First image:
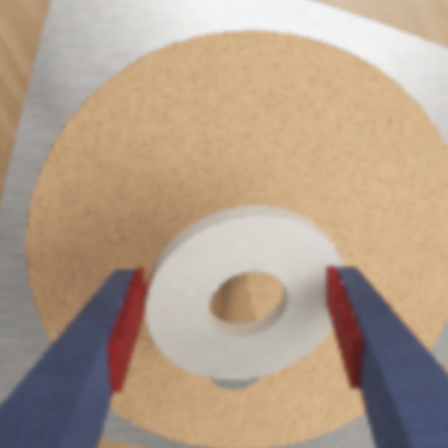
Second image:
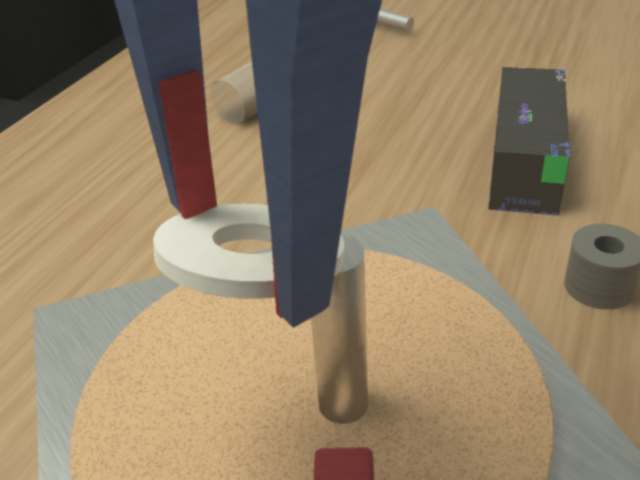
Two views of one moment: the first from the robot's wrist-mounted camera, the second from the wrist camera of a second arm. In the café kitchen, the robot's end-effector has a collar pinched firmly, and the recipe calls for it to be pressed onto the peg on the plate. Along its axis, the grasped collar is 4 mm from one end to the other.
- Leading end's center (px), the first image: [244, 292]
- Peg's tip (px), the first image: [235, 363]
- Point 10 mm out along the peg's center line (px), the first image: [238, 383]
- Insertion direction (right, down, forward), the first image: [-0.04, -0.22, 0.97]
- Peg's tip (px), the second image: [334, 253]
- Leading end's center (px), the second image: [249, 254]
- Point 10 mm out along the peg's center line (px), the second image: [332, 222]
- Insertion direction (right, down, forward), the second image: [0.06, 0.79, 0.61]
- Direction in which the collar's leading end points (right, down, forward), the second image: [-0.07, 0.91, 0.41]
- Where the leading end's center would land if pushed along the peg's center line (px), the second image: [255, 290]
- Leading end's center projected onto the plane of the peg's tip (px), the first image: [240, 275]
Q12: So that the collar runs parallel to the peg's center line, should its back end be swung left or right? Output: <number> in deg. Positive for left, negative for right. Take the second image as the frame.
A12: +8
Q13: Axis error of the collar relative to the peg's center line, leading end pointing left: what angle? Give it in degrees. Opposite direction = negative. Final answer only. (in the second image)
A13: +8
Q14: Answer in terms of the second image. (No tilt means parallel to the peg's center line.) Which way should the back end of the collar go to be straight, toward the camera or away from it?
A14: Toward the camera, by 13°.
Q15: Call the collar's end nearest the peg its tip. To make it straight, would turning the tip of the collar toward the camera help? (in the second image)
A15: No
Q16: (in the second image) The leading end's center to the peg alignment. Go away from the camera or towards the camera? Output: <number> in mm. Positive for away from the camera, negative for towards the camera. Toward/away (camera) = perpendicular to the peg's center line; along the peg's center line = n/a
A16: +11.2
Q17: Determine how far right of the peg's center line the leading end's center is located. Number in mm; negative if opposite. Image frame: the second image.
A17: -21.0
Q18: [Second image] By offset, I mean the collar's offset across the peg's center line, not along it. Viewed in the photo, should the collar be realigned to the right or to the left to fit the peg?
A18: Right
